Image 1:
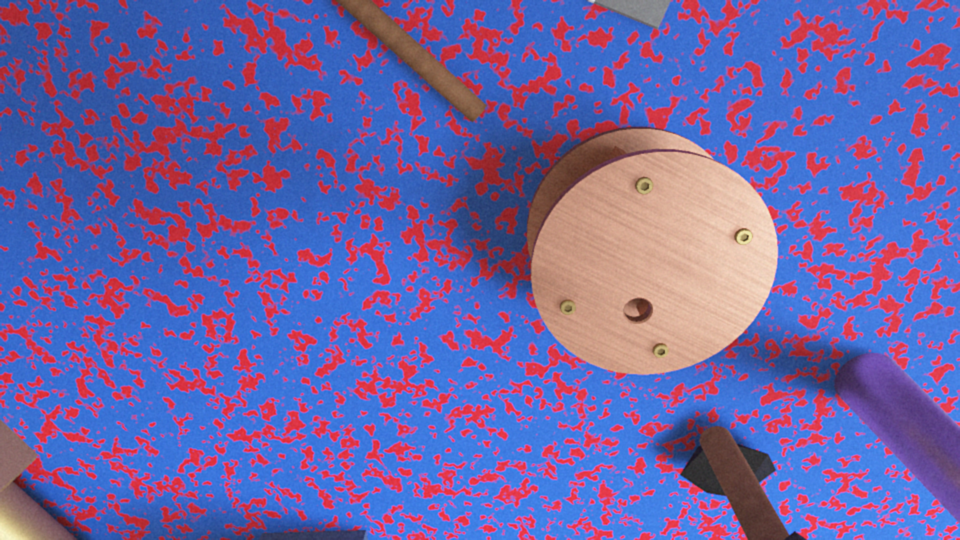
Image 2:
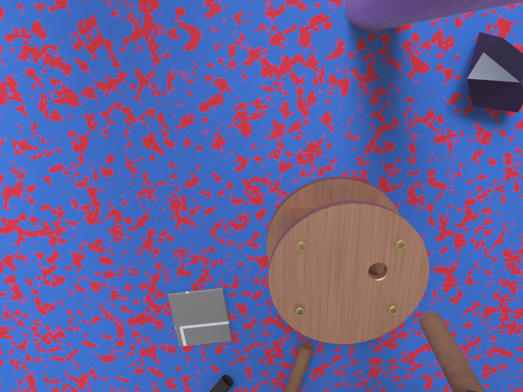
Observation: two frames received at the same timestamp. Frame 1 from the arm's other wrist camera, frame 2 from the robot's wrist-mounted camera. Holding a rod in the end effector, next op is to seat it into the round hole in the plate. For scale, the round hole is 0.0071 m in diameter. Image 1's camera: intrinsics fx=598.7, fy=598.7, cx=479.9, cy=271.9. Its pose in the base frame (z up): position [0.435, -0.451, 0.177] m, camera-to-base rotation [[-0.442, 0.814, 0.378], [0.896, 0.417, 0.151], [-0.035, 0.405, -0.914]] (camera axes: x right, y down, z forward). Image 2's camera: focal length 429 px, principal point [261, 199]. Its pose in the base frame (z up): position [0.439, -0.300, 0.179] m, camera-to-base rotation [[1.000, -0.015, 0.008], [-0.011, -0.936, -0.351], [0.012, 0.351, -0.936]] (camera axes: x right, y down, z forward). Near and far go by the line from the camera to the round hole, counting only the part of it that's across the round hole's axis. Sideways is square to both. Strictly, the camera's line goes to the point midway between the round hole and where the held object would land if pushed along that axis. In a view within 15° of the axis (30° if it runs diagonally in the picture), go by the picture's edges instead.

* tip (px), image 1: [715, 439]
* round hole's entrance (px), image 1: [637, 310]
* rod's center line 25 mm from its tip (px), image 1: [765, 533]
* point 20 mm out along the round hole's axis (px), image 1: [655, 350]
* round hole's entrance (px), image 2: [378, 271]
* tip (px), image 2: [430, 320]
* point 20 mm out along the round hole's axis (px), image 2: [393, 301]
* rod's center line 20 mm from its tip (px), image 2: [458, 372]
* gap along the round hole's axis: 43.9 mm
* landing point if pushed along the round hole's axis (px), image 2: [386, 249]
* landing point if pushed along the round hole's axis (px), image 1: [662, 332]
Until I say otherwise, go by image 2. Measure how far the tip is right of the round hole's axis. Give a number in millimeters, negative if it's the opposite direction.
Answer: 6.9
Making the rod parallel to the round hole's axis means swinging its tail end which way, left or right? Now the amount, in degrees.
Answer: right, 2.5°
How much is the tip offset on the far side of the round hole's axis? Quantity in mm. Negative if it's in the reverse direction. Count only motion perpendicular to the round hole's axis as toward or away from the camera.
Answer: -6.9
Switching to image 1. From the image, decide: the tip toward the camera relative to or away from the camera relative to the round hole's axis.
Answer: away
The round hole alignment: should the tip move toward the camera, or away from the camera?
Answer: toward
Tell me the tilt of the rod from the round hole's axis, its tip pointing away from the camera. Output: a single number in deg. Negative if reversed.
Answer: 2.1
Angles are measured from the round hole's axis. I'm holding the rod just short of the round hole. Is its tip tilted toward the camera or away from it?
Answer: Away from the camera.
